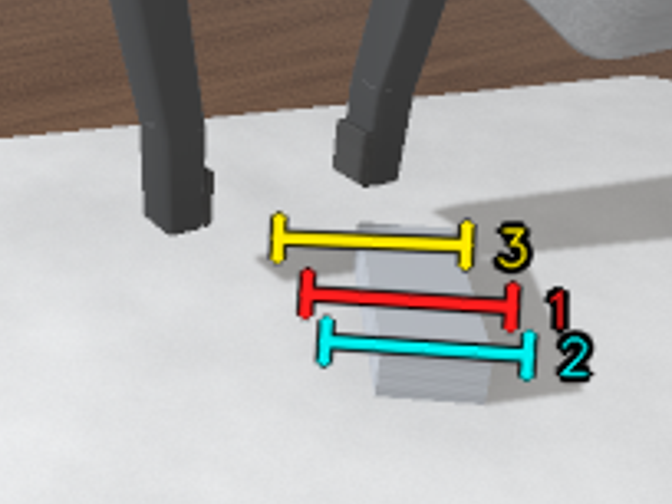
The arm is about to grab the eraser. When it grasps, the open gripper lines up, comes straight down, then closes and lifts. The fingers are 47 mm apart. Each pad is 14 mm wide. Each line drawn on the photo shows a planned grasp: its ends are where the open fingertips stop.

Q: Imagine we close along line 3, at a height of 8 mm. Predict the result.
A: It's held firmly, and lifts cleanly.
